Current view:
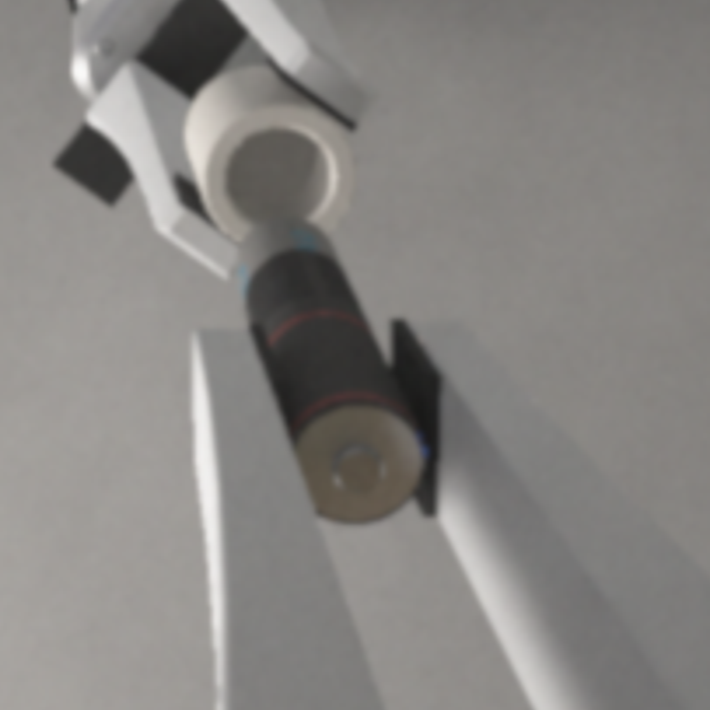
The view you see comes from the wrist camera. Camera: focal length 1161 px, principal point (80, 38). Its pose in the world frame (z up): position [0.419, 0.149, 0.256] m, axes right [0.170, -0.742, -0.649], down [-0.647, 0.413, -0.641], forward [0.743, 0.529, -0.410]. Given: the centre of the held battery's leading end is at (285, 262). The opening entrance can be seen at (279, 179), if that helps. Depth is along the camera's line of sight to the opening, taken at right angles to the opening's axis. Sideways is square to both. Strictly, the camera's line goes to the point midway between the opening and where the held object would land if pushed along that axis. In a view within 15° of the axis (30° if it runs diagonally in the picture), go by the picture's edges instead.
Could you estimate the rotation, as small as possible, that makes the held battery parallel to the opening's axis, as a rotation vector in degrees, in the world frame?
[1, 0, 3]
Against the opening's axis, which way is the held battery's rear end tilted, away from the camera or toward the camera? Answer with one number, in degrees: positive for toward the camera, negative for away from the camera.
-0.6
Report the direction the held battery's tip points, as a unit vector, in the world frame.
[0.87, 0.40, -0.28]
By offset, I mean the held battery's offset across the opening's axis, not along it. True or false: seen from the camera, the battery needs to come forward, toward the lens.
True
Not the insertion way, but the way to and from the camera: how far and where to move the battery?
1.8 mm closer to the camera
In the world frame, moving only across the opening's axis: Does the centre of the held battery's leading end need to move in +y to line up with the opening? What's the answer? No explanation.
no
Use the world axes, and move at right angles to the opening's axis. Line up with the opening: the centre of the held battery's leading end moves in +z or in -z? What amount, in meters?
+z, 0.0004 m
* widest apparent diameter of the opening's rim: 105 px
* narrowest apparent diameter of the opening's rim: 99 px
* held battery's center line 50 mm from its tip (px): (356, 464)
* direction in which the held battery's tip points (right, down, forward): [0.03, -0.22, 0.98]
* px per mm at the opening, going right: 6.1
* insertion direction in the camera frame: [-0.01, -0.19, 0.98]
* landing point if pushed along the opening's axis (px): (256, 202)
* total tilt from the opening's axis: 2.7°
